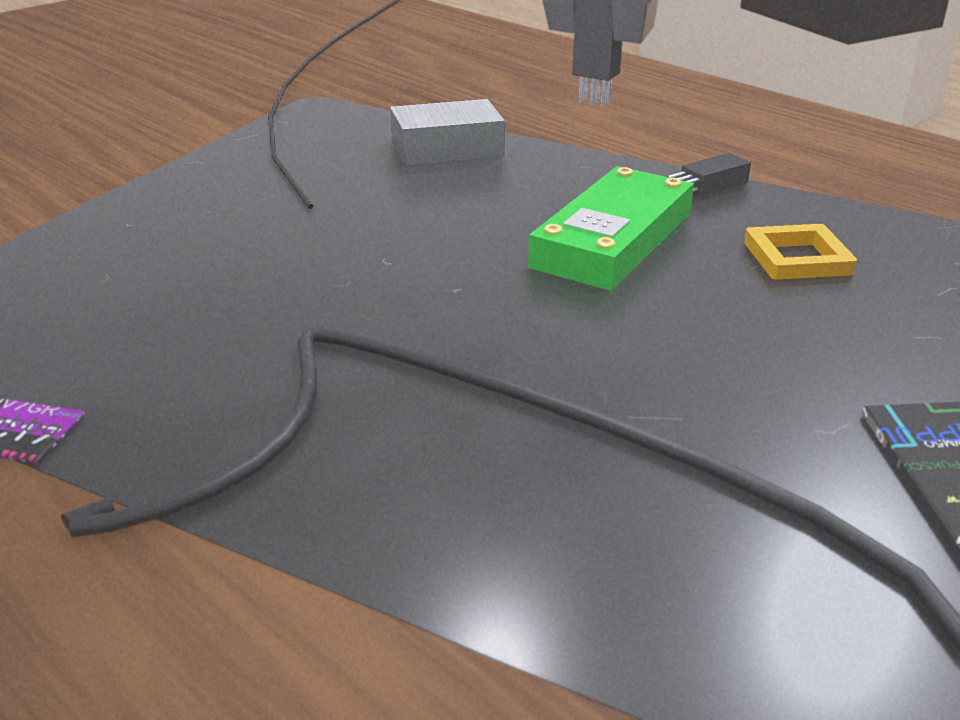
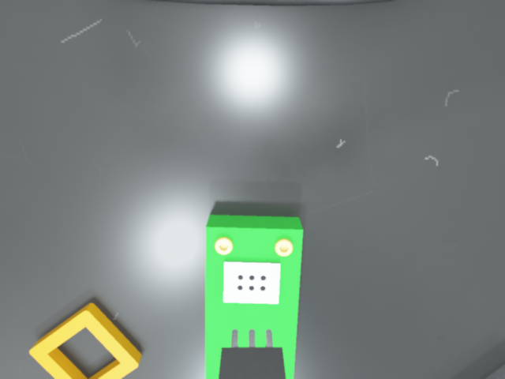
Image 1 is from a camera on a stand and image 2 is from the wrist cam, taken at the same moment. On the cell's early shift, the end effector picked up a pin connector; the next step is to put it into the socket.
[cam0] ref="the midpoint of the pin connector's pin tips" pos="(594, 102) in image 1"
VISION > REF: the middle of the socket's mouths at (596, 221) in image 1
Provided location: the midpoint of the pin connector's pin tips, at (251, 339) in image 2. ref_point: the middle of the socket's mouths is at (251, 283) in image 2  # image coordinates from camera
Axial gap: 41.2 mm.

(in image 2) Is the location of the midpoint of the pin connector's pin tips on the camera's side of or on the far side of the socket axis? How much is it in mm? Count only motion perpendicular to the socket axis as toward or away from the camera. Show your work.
Image 2: tip at (251, 339), socket at (251, 283)
Image 1: tip at (594, 102), socket at (596, 221)
Let g be the gap along the axis, d the offset away from image 2's camera, and s the offset to the right in image 2
s ≈ 0.1 mm
In image 2 it looks 11.5 mm out along the axis: 0.46 g + 0.89 d = 11.5
In image 1 it looks 34.1 mm out along the axis: 0.91 g + 0.39 d + 0.16 s = 34.1
Solving: g = 41.0 mm, d = -8.3 mm
Answer: Camera's side, 8.3 mm

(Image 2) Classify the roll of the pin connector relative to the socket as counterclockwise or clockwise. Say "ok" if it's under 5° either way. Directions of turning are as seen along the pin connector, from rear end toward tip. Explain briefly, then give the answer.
Across its tip, its midline runs from (232, 339) to (270, 339)
Matched to the socket, that would run from (232, 338) to (270, 339)
So it's rolled about 2° counterclockwise
Answer: ok
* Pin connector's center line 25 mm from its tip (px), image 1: (599, 14)
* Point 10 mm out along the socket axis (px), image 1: (598, 192)
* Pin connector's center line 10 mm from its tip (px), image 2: (252, 370)
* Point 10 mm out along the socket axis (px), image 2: (251, 299)
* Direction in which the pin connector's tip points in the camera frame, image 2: [0.00, -0.26, 0.96]
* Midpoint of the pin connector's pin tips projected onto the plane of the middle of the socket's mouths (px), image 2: (252, 258)
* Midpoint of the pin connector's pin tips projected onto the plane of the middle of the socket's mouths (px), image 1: (585, 231)
